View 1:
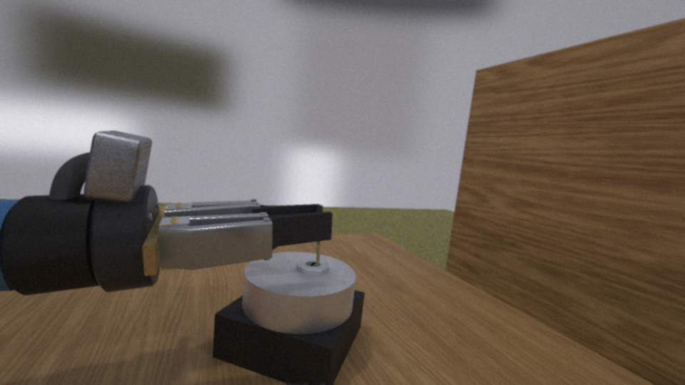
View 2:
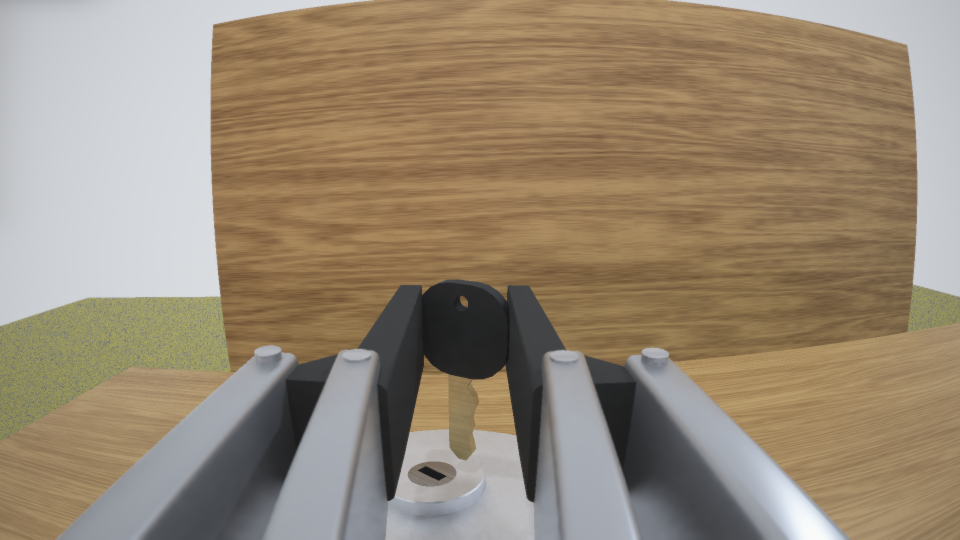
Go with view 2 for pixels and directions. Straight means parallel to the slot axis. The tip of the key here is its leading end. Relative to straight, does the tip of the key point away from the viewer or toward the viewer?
away
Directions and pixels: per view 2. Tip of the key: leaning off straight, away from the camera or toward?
Away
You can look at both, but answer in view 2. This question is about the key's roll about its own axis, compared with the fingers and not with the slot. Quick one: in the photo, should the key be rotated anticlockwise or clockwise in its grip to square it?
It should be rotated anticlockwise in its grip.
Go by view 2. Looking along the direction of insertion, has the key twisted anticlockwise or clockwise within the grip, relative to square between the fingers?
clockwise
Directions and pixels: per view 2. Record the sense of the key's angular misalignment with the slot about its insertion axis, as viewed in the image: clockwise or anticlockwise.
anticlockwise
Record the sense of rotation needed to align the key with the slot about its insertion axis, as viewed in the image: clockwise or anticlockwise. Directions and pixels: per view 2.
clockwise
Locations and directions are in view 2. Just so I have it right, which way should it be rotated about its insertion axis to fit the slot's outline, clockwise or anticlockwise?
Clockwise
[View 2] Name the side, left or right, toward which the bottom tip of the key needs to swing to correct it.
right
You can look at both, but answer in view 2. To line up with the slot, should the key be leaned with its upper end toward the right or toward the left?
Its upper end should be leaned toward the left.
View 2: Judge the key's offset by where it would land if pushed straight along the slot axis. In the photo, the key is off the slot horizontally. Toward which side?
The right side
